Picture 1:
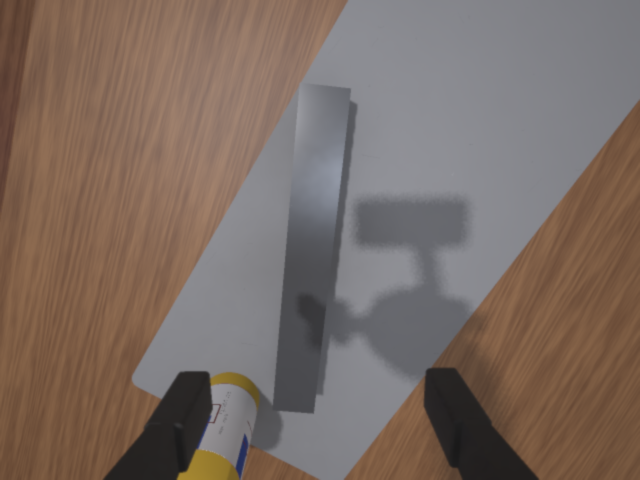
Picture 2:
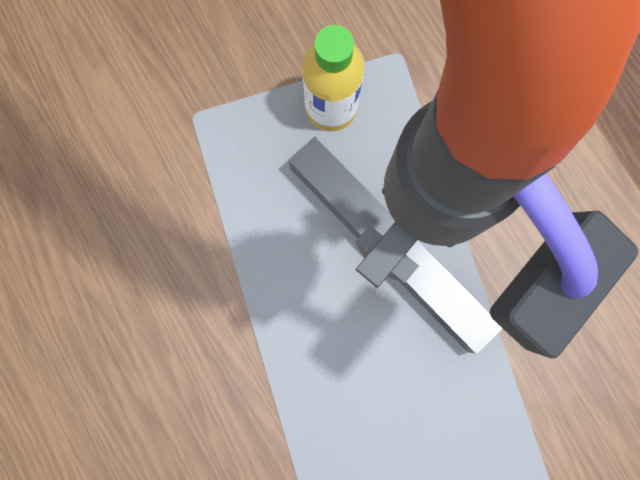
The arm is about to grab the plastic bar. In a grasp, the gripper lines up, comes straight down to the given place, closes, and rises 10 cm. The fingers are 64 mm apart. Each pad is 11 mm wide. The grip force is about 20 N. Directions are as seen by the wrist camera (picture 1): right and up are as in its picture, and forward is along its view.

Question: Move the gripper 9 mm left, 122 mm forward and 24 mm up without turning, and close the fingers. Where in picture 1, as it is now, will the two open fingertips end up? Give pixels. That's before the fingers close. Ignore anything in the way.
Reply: [256, 273] and [354, 272]

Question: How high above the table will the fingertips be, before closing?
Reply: 36 mm

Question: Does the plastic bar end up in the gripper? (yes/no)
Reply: no
